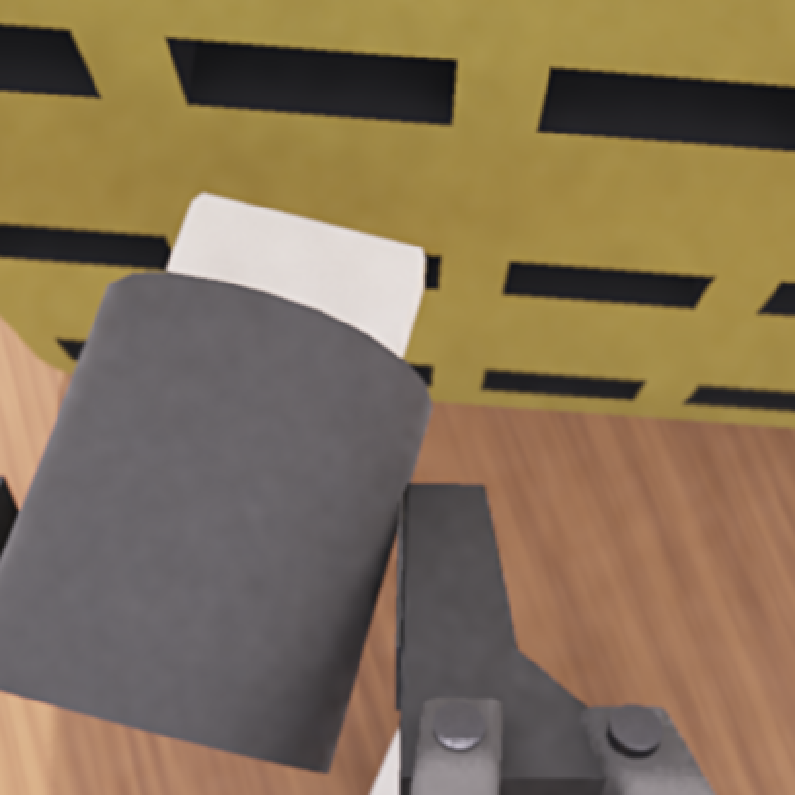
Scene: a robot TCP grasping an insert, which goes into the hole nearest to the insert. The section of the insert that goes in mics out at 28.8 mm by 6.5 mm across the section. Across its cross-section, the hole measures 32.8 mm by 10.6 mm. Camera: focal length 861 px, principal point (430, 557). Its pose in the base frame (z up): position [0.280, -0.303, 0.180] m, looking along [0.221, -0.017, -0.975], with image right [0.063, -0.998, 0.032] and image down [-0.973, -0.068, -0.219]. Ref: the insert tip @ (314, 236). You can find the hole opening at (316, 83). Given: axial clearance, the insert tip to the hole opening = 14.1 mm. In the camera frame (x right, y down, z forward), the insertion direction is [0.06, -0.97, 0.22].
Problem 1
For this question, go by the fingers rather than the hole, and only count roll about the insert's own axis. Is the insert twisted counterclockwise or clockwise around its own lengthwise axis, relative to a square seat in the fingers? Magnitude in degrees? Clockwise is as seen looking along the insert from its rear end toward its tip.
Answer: 0 degrees

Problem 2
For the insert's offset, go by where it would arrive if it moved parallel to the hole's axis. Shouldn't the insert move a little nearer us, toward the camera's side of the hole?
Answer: Yes

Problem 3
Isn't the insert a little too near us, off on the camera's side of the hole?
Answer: No

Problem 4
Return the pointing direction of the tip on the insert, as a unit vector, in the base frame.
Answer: [0.98, -0.19, -0.01]

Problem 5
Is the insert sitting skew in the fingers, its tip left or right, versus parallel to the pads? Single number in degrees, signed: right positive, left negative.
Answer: 14

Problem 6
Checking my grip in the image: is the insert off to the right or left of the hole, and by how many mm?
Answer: Right, 1.7 mm

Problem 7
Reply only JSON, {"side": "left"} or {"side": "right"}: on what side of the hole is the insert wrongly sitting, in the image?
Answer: {"side": "right"}

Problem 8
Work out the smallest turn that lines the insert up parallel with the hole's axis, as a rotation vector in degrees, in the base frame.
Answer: [0, -1, 11]

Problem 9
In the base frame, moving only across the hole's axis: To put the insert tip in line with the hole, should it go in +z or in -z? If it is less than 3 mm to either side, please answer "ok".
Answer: +z

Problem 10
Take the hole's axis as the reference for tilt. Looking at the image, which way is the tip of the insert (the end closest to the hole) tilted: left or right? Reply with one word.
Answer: right

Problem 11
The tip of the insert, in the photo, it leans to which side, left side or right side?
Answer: right

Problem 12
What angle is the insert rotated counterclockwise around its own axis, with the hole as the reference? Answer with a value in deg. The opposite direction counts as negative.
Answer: 0
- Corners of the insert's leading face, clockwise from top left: (202, 193), (421, 248), (420, 276), (213, 224)
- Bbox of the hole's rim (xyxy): [163, 36, 458, 126]
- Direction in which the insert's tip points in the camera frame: [0.25, -0.94, 0.23]
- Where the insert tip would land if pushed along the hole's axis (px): (324, 137)
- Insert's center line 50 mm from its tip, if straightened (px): (272, 636)
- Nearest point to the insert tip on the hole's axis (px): (304, 189)
